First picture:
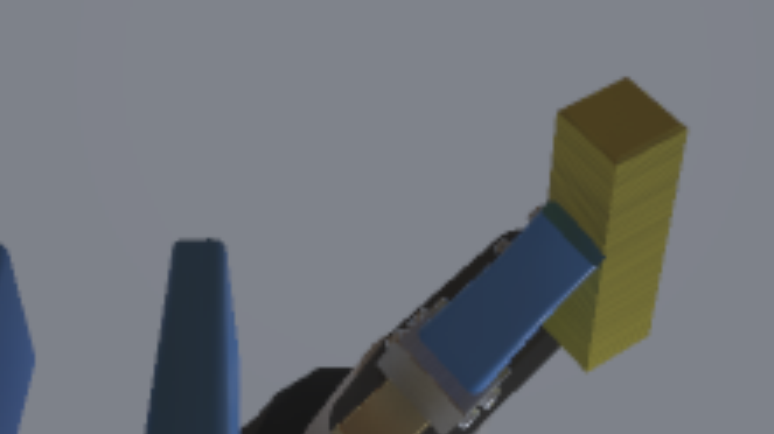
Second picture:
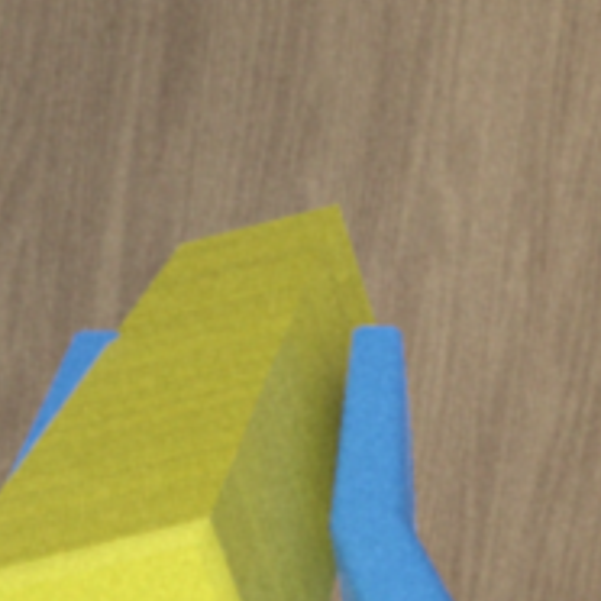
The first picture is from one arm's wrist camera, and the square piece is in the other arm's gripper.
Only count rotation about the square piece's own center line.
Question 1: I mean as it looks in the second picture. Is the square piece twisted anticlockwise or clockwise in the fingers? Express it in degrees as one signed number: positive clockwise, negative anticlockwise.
-14
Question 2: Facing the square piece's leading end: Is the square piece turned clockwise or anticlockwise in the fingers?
clockwise
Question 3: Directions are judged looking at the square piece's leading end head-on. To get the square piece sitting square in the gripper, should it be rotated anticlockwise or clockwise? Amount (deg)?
14 degrees anticlockwise
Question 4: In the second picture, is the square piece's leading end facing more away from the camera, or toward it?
away
